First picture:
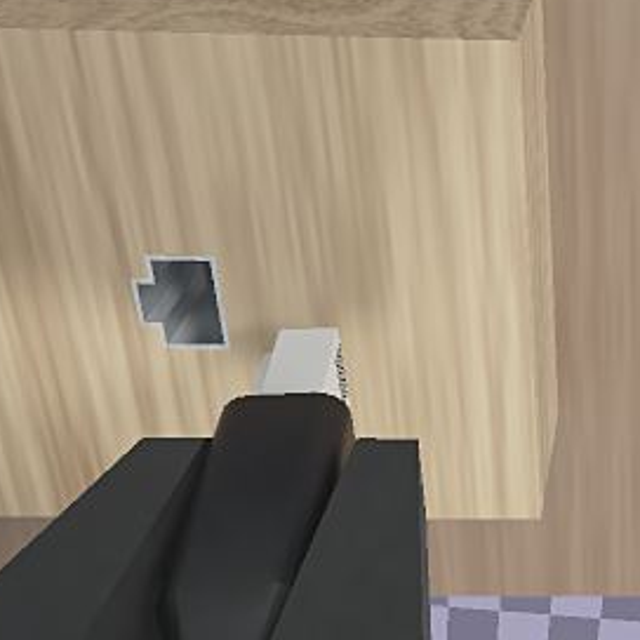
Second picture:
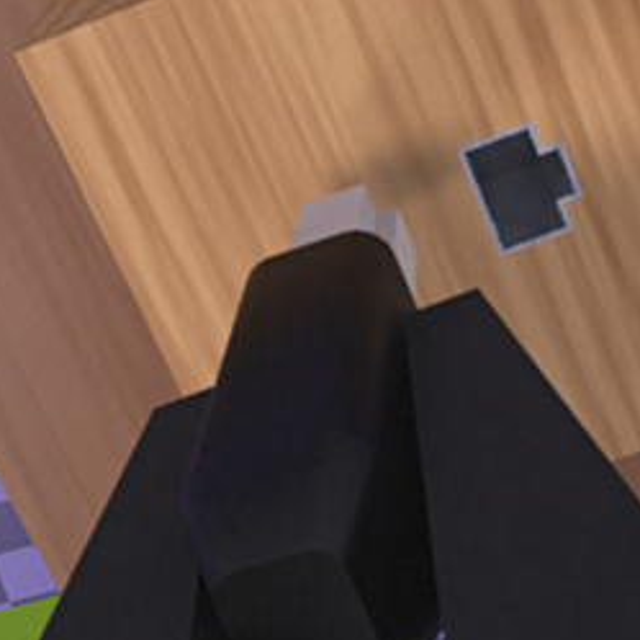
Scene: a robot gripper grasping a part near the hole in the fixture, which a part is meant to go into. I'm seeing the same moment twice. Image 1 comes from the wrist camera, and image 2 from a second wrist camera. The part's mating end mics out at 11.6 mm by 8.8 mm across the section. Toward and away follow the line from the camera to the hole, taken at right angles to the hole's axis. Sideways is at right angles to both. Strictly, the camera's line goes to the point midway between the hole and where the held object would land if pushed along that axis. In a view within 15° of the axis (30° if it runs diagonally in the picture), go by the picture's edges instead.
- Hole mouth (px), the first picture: [188, 303]
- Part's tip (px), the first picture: [315, 366]
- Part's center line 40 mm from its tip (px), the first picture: [249, 626]
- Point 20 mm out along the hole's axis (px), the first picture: [125, 396]
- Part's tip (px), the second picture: [354, 245]
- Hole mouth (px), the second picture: [515, 189]
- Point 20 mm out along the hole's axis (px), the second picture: [556, 295]
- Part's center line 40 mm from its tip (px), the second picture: [316, 531]
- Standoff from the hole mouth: 0.0071 m
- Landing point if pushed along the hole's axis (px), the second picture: [351, 210]
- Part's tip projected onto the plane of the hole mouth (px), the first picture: [330, 335]
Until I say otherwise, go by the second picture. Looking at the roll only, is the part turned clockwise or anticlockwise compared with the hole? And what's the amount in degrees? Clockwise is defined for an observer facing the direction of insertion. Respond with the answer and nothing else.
Anticlockwise, 0.2°
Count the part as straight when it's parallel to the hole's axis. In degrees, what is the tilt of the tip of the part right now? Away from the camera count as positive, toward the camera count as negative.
+3.7°
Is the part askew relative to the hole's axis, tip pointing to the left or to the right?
Right
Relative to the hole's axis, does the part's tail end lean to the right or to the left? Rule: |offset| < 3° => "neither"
Left
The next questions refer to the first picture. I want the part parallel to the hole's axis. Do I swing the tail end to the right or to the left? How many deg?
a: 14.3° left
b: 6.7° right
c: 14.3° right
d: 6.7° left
d
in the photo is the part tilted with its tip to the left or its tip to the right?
left
